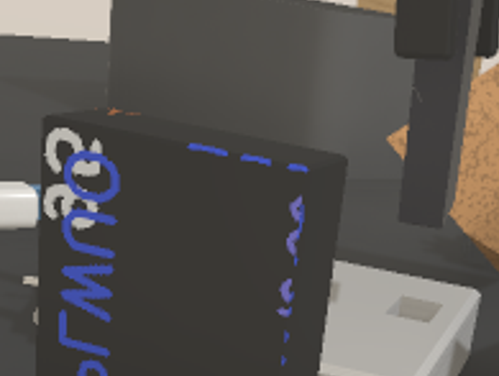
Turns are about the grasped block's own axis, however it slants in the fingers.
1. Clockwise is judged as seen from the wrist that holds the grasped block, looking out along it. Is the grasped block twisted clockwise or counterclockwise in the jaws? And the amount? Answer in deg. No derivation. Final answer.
counterclockwise, 15 degrees
